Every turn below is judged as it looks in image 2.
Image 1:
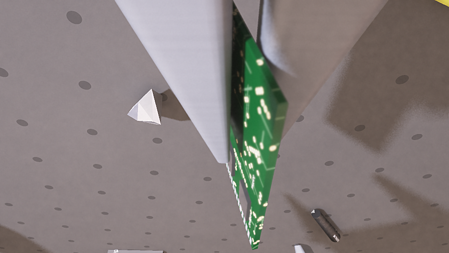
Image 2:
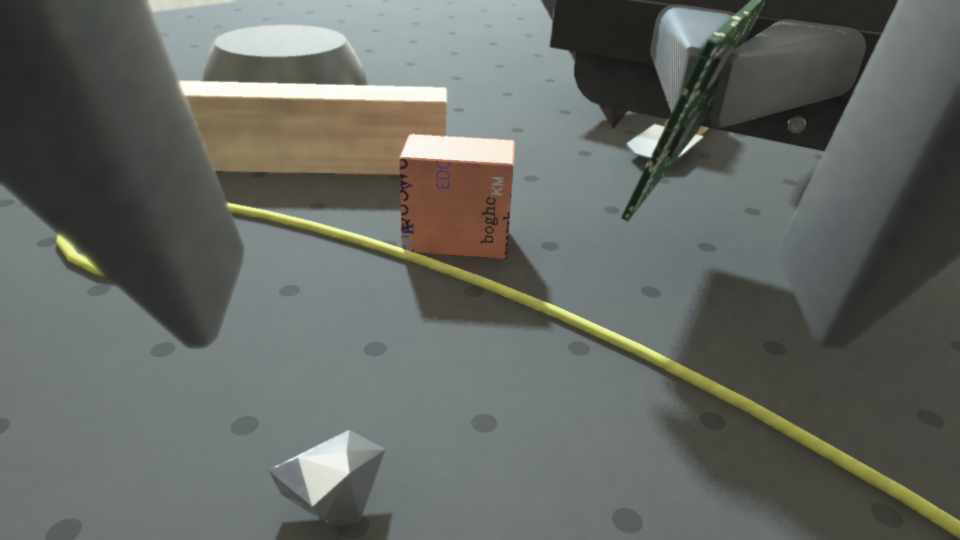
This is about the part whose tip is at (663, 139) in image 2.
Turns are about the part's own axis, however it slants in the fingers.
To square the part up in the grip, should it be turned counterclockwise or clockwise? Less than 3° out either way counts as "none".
counterclockwise
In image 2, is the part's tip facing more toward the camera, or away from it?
toward
